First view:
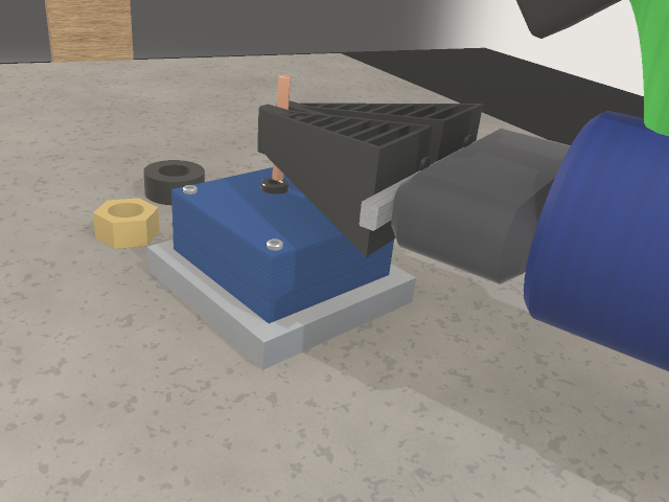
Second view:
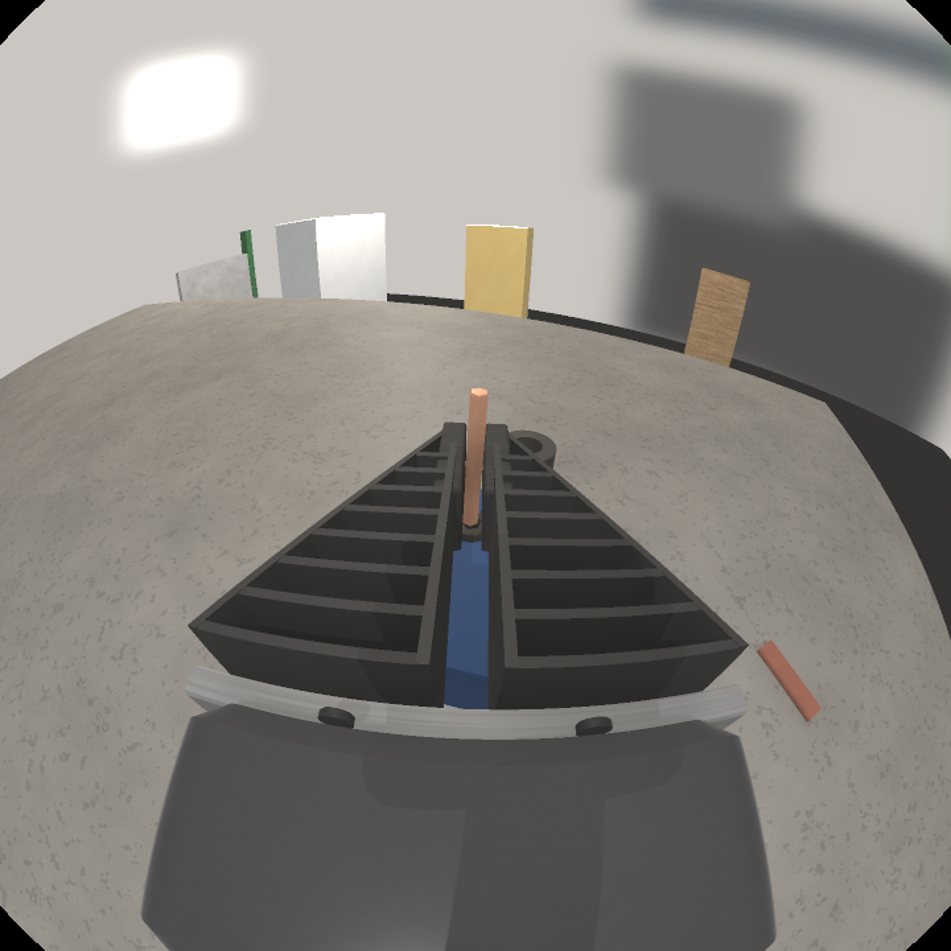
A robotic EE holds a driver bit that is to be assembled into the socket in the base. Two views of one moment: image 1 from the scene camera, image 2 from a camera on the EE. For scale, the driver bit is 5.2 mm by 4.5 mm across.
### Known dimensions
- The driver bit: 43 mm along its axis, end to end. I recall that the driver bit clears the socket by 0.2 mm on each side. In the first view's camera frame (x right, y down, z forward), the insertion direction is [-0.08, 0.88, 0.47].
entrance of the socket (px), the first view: (275, 181)
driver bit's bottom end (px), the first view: (277, 179)
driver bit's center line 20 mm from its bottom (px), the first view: (280, 133)
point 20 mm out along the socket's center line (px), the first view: (277, 136)
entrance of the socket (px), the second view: (471, 522)
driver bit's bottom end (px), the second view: (470, 521)
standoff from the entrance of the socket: 1.9 mm
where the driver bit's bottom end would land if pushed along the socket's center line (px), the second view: (470, 525)
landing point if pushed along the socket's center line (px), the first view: (277, 183)
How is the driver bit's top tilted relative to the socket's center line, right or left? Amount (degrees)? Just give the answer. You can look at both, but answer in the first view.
1 deg right
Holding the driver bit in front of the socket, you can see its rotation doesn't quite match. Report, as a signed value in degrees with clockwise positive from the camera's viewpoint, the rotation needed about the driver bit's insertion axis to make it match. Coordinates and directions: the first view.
+13 degrees
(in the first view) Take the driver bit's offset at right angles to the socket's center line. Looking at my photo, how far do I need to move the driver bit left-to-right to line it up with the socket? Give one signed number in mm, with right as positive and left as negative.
-1.0 mm
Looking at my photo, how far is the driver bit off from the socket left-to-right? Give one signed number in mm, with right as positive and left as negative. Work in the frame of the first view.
+1.0 mm
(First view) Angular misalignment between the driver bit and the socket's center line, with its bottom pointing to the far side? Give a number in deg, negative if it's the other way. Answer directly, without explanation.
-1
